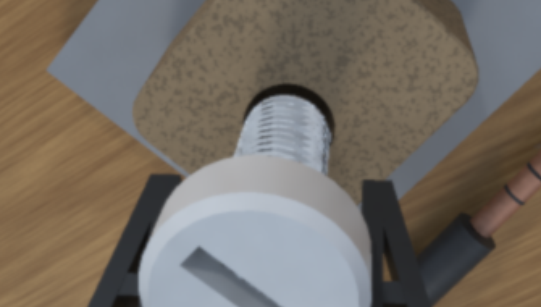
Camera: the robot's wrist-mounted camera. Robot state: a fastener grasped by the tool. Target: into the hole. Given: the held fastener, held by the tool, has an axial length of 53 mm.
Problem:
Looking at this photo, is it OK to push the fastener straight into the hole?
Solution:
Yes. It's lined up and straight, so push it straight in.
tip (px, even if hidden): [287, 134]
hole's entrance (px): [288, 127]
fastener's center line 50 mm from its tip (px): [255, 290]
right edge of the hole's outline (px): [334, 137]
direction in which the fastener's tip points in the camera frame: [0.03, -0.52, 0.85]
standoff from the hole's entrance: 3 mm
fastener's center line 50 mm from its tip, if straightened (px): [255, 288]
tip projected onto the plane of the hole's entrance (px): [288, 128]
